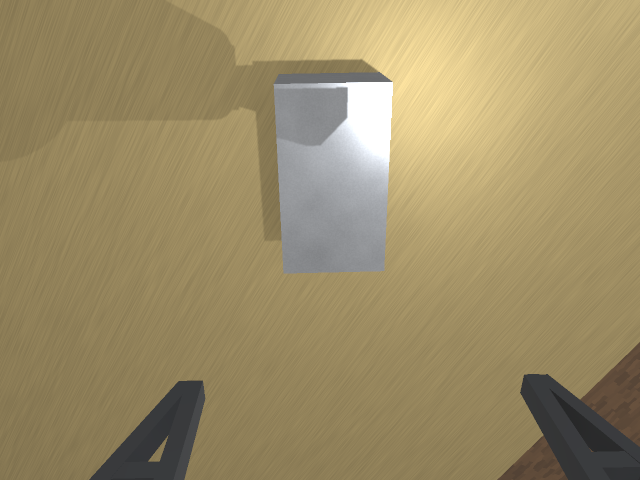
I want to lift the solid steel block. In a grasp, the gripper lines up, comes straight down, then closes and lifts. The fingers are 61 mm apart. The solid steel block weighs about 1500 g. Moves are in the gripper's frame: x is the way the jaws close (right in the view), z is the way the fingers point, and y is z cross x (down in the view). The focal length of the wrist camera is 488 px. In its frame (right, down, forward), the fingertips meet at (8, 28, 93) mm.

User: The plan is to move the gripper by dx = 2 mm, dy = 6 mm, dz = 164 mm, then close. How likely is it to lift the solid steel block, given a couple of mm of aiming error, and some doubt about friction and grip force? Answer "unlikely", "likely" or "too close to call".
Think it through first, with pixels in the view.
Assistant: Open fingertips: (271, 172) and (393, 171)
Their height above the table: 19 mm
Way in: clear.
The fingers overlap it by 22 mm from their tips.
Width at the pads: 50 mm
Once gripped, the pads press on it head-on.
Weight: about 1500 g
Center of mass: (331, 172), 0 mm horizontally from the middle of where it's gripped
The pads can hold that.
Answer: likely
